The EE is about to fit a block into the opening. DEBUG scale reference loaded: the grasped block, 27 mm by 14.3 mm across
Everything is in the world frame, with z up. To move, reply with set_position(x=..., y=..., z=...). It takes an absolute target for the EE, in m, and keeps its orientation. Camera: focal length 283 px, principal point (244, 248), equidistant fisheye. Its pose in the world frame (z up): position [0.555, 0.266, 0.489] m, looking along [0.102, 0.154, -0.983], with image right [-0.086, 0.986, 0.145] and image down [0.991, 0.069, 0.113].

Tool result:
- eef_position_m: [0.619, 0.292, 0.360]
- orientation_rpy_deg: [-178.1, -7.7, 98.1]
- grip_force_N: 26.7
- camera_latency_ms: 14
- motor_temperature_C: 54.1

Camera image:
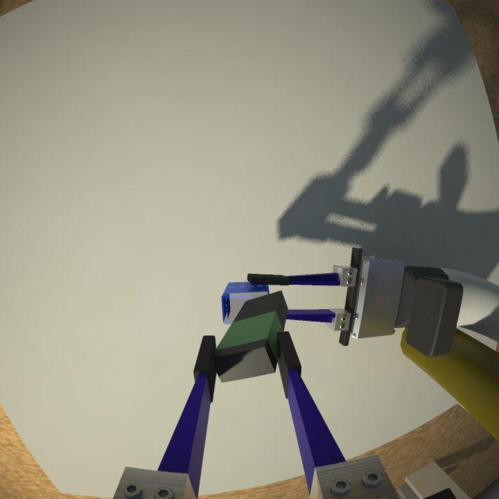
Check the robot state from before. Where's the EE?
[0.619, 0.292, 0.360]
